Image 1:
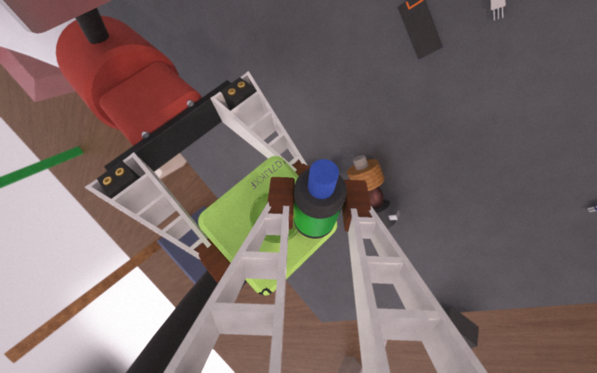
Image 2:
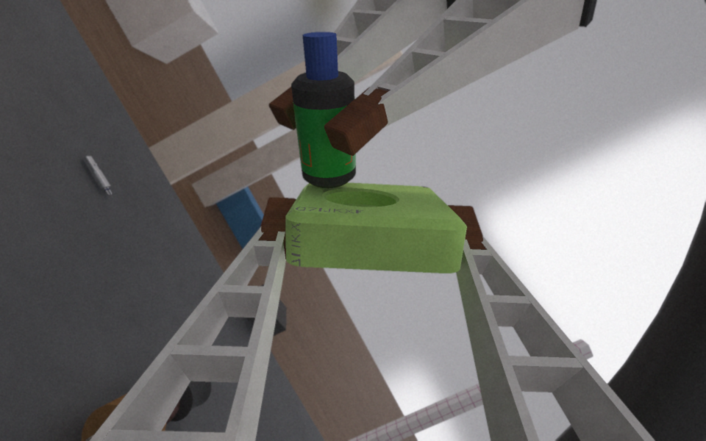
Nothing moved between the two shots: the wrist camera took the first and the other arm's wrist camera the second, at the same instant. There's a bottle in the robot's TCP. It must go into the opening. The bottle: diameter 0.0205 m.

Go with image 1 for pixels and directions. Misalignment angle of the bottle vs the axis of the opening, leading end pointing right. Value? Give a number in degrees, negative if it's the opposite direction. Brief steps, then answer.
Leading end at (314, 219)
30 mm back along its center line: (319, 194)
If it were straight, that would be at (332, 215)
The difference has a component of 11.6 px left
At about 2.39 px/mm, that's 11.6 / 2.39 = 4.9 mm
Its tail end leans asin(4.9 / 30) = 9° that way, so its leading end points right
Final answer: 9
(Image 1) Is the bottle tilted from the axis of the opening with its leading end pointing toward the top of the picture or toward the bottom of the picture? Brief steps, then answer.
Leading end at (314, 219)
30 mm back along its center line: (319, 194)
If it were straight, that would be at (332, 215)
The difference has a component of 21.2 px toward the top of the picture
At about 2.48 px/mm, that's 21.2 / 2.48 = 8.5 mm
Its tail end leans asin(8.5 / 30) = 16° that way, so its leading end points toward the bottom of the picture
Final answer: down
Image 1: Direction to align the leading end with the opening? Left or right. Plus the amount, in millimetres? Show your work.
Leading end at (314, 219), opening at (277, 215)
Gap along the axis ≈ 3.7 mm
Pushed straight in, it lands at (312, 220)
Its miss has a component of 35.1 px right
Scale that way ≈ 1.95 px/mm
Offset = 35.1 / 1.95 = 18.0 mm
Final answer: 18.0 mm left
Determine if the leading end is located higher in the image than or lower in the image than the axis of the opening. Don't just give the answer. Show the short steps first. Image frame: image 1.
Leading end at (314, 219), opening at (277, 215)
Gap along the axis ≈ 3.7 mm
Pushed straight in, it lands at (312, 220)
Its miss has a component of 4.1 px toward the bottom of the picture
Scale that way ≈ 1.99 px/mm
Offset = 4.1 / 1.99 = 2.1 mm
Final answer: lower
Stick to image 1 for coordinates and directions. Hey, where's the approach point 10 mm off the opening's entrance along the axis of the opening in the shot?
(279, 214)
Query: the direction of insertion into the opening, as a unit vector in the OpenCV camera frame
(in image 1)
[-0.19, 0.17, 0.97]
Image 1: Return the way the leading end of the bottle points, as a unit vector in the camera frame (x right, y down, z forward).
[-0.03, 0.44, 0.90]
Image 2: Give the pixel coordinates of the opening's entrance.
(360, 196)
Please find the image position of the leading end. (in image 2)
(329, 177)
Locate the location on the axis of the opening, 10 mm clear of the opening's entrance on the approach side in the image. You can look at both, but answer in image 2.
(362, 168)
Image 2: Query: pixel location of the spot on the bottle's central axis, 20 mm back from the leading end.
(325, 127)
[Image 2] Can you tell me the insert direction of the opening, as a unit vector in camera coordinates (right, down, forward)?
[-0.05, 0.95, 0.30]
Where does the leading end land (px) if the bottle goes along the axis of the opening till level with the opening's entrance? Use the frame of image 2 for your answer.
(329, 186)
